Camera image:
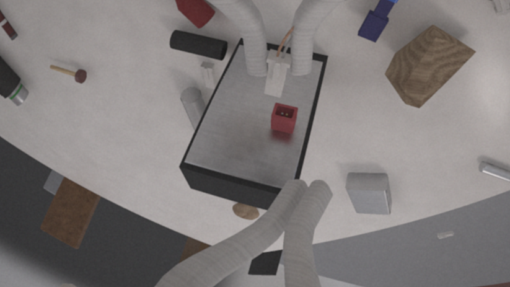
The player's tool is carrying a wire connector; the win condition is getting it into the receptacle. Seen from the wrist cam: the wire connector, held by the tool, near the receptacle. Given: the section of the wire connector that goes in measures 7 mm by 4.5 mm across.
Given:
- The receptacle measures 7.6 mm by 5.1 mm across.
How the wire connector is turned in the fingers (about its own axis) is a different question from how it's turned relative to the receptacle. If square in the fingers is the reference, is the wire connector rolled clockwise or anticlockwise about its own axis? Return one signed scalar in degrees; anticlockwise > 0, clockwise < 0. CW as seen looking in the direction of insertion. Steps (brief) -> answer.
Across its tip, its midline runs from (265, 89) to (281, 94)
Square in the fingers, that would run from (264, 91) to (281, 92)
So it's rolled about 15° clockwise
Final answer: -15
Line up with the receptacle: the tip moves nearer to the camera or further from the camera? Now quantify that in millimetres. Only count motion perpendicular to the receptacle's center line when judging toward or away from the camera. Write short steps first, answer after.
Tip at (273, 91), receptacle at (284, 111)
Gap along the axis ≈ 10.1 mm
Pushed straight in, it lands at (272, 106)
Its miss has a component of 4.7 px further from the camera
Scale that way ≈ 1.86 px/mm
Offset = 4.7 / 1.86 = 2.5 mm
Final answer: 2.5 mm nearer
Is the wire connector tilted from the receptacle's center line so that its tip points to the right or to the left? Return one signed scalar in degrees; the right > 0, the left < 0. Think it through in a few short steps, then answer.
Tip at (273, 91)
20 mm back along its center line: (279, 59)
If it were straight, that would be at (275, 57)
The difference has a component of 4.8 px to the right
At about 2.76 px/mm, that's 4.8 / 2.76 = 1.7 mm
Its rear end leans asin(1.7 / 20) = 5° that way, so its tip points to the left
Final answer: -5
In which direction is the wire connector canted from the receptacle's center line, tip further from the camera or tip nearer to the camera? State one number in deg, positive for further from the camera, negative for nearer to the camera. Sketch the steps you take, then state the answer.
Tip at (273, 91)
20 mm back along its center line: (279, 59)
If it were straight, that would be at (275, 57)
The difference has a component of 2.2 px nearer to the camera
At about 1.93 px/mm, that's 2.2 / 1.93 = 1.1 mm
Its rear end leans asin(1.1 / 20) = 3° that way, so its tip points further from the camera
Final answer: 3
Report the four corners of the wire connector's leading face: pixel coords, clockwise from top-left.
(266, 85), (282, 89), (280, 98), (263, 93)
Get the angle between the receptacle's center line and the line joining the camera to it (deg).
36
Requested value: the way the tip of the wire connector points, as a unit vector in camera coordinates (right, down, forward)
[-0.15, 0.50, 0.85]
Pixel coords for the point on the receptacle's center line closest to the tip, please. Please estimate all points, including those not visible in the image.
(286, 97)
